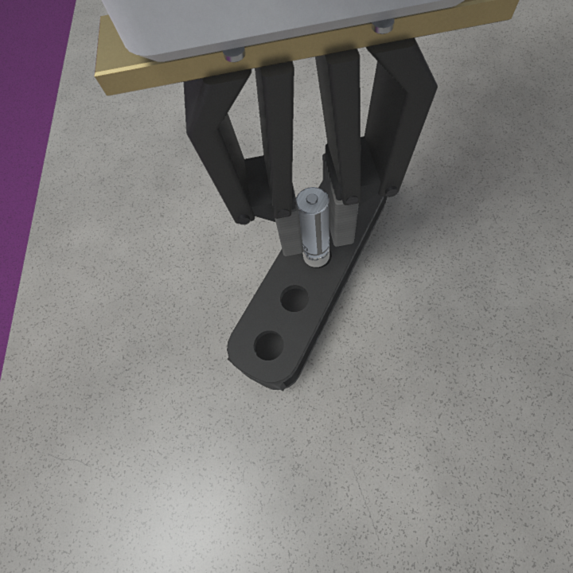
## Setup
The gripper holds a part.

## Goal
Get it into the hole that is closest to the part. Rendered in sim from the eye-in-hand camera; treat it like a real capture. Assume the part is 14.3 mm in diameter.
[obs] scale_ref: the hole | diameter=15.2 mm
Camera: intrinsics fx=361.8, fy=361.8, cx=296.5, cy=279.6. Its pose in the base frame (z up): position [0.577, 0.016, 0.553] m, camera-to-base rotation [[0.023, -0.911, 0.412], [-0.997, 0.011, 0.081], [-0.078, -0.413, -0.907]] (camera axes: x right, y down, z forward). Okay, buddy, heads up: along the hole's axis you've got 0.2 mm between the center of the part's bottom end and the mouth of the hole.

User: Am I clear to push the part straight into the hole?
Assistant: No. Move the part 1 mm to the right. Then slide it straight in.
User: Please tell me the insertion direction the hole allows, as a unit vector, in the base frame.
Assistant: [0.00, 0.00, -1.00]
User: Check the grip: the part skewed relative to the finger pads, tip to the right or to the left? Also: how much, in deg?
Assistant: 0°
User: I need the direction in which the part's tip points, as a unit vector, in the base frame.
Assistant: [0.00, -0.01, -1.00]
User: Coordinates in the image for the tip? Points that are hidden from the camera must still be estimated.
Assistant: (316, 255)
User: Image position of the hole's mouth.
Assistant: (317, 255)
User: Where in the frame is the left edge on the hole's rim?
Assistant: (304, 256)
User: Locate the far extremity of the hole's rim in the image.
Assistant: (317, 243)
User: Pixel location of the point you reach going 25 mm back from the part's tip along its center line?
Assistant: (314, 231)
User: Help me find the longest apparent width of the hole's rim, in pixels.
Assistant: 28 px
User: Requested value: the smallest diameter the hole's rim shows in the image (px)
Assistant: 24 px
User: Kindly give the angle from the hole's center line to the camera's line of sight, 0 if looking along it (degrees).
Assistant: 28°
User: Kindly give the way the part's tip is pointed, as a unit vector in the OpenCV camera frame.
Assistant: [0.08, 0.41, 0.91]
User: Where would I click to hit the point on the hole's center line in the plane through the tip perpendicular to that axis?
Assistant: (317, 255)
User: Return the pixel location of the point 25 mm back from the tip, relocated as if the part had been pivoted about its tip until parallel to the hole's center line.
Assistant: (314, 231)
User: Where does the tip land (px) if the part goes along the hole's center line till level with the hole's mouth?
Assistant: (316, 255)
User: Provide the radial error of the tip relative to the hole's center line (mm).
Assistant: 1 mm
